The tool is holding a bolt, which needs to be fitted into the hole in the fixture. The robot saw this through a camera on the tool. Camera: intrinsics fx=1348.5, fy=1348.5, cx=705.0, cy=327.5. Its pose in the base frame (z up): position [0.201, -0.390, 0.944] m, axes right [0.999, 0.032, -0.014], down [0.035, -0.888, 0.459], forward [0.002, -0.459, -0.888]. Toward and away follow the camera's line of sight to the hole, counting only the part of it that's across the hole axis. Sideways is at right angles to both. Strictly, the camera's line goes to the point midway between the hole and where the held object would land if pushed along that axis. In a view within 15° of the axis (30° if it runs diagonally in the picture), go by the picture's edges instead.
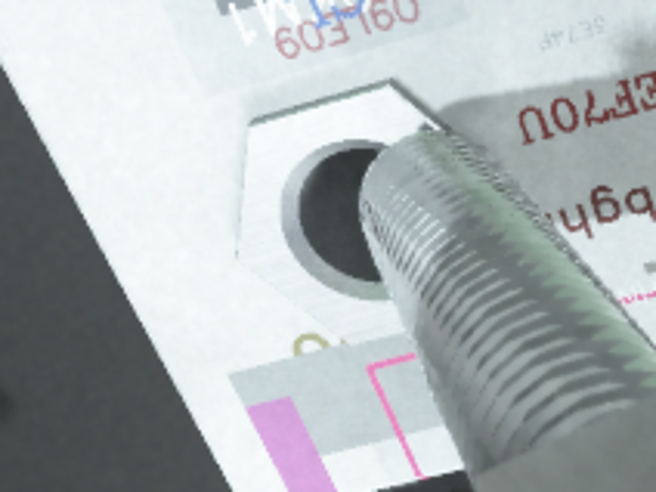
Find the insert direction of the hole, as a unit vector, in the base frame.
[0.00, 0.00, -1.00]
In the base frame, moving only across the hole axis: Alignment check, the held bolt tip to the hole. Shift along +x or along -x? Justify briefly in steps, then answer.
Move right ≈ -6.2 mm, along [0.86, -0.50, 0.00]
Move farther from the camera ≈ 11.9 mm, along [-0.50, -0.86, 0.00]
x: -6.2 × 0.86 + 11.9 × -0.5 = -11.3 mm
Answer: -x
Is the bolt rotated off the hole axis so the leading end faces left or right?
Left
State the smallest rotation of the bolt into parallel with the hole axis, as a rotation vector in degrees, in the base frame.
[5, -21, 0]
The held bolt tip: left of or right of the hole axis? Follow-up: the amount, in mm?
Right, 6.2 mm
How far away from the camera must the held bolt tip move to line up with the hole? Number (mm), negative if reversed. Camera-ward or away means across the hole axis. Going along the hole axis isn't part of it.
11.9
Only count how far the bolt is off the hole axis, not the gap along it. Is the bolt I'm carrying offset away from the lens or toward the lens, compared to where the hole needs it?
It's offset toward the lens.
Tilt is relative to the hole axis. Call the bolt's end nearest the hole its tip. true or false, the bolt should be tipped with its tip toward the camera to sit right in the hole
true
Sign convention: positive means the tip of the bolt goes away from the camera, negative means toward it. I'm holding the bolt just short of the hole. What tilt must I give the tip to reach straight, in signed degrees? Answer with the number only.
-15
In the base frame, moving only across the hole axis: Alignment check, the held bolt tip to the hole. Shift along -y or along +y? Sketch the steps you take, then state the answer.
Move right ≈ -6.2 mm, along [0.86, -0.50, 0.00]
Move farther from the camera ≈ 11.9 mm, along [-0.50, -0.86, 0.00]
y: -6.2 × -0.5 + 11.9 × -0.86 = -7.1 mm
Answer: -y
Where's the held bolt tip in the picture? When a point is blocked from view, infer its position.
[434, 201]
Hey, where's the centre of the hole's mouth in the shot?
[367, 222]
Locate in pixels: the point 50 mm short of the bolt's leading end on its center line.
[523, 345]
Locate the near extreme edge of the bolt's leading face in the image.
[463, 139]
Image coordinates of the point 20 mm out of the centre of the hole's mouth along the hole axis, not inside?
[329, 284]
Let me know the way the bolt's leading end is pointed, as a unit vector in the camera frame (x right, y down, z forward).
[-0.35, -0.36, 0.87]
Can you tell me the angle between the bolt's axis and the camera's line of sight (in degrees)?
19°
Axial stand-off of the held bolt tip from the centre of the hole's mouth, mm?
9.0 mm
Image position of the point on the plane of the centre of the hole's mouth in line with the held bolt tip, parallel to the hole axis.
[447, 176]
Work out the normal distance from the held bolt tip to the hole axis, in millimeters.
13.4 mm
